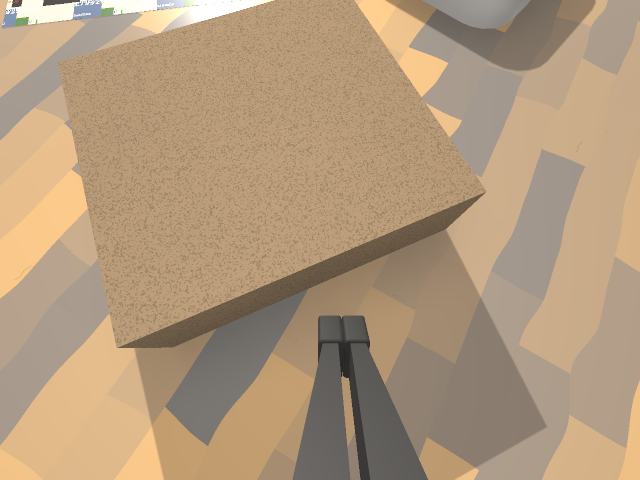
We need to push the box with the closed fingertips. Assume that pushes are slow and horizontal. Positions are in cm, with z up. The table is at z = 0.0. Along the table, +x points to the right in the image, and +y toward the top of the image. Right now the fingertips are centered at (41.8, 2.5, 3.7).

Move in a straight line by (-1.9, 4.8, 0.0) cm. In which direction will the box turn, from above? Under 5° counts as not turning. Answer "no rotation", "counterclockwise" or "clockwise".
no rotation

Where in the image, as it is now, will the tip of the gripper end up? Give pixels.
(298, 229)

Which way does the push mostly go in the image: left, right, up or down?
up

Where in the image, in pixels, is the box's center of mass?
(263, 150)
